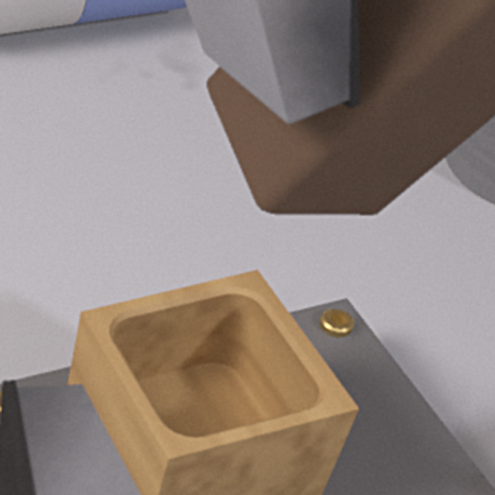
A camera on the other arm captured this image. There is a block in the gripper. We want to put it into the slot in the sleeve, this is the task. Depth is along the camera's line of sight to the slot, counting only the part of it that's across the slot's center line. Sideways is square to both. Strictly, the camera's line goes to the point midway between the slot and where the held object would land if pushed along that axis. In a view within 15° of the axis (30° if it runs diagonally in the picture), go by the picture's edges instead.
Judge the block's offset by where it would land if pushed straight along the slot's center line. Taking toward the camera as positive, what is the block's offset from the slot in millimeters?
2.0 mm
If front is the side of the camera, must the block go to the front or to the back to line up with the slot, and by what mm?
To the back, 2.0 mm.
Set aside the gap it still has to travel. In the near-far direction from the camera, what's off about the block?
It's too near the camera.
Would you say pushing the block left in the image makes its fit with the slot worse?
No
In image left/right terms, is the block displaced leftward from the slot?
No
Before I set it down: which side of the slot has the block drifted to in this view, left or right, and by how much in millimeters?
Right, 1.4 millimeters
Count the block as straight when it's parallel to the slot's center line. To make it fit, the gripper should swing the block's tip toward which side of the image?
Right
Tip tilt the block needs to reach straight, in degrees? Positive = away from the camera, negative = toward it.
-2°
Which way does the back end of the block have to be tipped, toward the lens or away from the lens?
Away from the lens
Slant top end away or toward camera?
away
